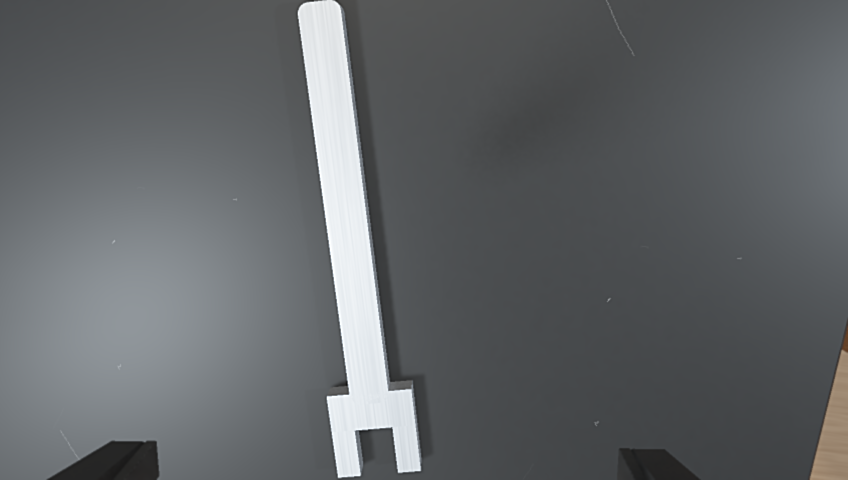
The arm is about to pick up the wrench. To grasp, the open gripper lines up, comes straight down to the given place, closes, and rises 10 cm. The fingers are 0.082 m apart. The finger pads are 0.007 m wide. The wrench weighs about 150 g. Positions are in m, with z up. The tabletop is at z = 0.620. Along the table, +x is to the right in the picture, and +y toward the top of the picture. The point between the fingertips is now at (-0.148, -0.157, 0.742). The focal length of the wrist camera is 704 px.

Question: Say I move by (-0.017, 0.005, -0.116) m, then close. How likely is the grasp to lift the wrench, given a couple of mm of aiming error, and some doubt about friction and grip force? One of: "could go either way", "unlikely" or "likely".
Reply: could go either way

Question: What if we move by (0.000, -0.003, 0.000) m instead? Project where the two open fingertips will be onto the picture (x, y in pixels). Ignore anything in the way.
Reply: (160, 470) and (616, 478)

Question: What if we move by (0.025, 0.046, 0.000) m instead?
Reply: (286, 208) and (785, 211)
